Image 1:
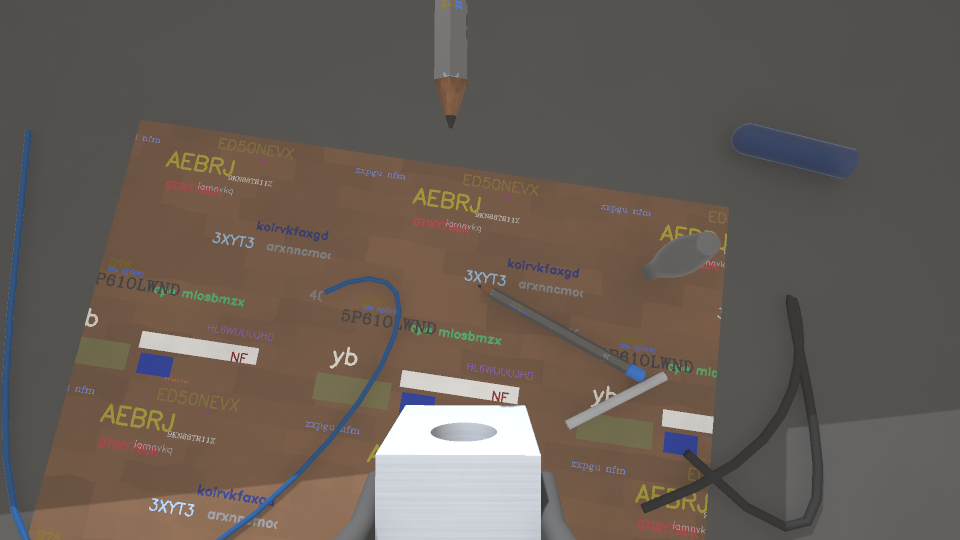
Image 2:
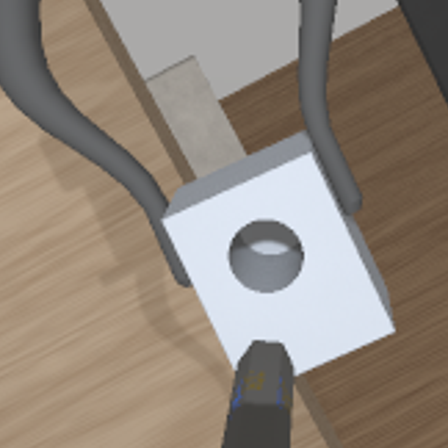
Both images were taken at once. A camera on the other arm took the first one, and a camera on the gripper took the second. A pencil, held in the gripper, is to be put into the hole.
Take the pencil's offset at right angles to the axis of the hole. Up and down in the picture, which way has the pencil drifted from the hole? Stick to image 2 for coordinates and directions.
Up

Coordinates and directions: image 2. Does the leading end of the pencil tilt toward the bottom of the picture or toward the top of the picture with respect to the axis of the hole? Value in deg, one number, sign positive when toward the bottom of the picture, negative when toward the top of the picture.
0

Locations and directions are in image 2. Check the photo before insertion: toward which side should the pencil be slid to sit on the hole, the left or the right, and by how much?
The left, 3 mm

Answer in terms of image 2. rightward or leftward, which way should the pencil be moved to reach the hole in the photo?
leftward

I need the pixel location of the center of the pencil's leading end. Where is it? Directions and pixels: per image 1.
[450, 127]

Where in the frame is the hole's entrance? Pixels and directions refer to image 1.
[463, 431]

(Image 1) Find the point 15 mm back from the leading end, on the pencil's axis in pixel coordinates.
[451, 61]

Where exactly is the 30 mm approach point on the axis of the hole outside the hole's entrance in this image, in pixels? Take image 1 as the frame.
[464, 297]

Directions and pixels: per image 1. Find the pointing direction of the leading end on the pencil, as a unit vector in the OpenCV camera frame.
[-0.01, 1.00, -0.01]

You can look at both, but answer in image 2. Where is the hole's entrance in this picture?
[266, 256]

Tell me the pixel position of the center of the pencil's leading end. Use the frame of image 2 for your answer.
[268, 345]

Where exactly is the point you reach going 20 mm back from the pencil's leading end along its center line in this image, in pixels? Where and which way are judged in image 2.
[263, 386]

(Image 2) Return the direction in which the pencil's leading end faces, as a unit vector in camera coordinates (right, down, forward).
[0.04, -0.13, 0.99]

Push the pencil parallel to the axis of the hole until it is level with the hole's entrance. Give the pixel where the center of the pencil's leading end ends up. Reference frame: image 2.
[279, 246]

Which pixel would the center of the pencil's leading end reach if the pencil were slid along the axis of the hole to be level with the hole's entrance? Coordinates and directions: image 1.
[449, 432]

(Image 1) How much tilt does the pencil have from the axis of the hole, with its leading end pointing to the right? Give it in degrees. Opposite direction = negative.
0

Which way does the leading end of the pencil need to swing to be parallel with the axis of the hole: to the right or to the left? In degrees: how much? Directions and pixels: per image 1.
0 degrees
